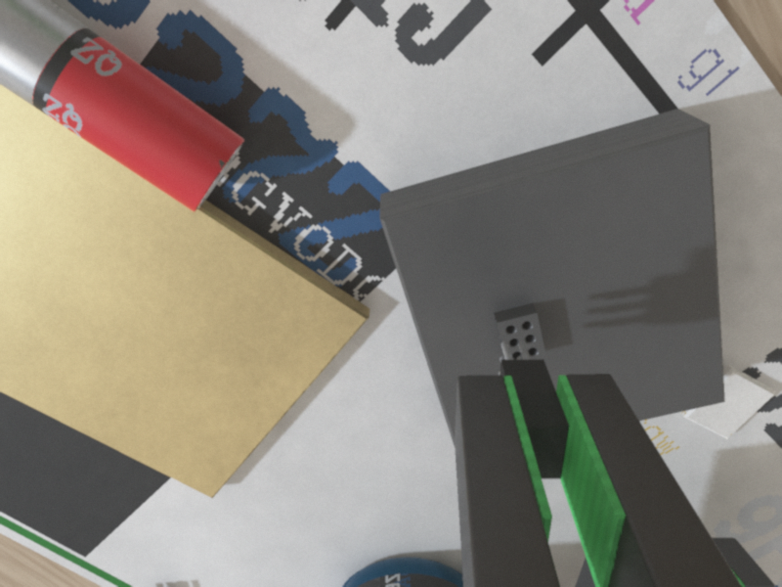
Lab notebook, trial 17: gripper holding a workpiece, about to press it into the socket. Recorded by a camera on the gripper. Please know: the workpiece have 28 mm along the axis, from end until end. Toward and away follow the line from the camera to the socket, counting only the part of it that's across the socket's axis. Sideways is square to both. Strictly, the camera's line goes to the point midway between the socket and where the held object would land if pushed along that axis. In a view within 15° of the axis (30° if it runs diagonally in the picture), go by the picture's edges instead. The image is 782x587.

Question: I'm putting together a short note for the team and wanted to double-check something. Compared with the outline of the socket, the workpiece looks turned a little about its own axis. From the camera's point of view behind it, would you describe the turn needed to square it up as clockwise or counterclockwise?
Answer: Counterclockwise
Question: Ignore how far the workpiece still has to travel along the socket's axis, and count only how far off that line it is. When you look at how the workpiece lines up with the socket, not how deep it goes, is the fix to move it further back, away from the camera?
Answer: Yes
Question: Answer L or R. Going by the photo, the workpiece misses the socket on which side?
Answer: L
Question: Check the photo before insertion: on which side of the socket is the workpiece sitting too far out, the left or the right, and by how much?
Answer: The left, 3.2 mm
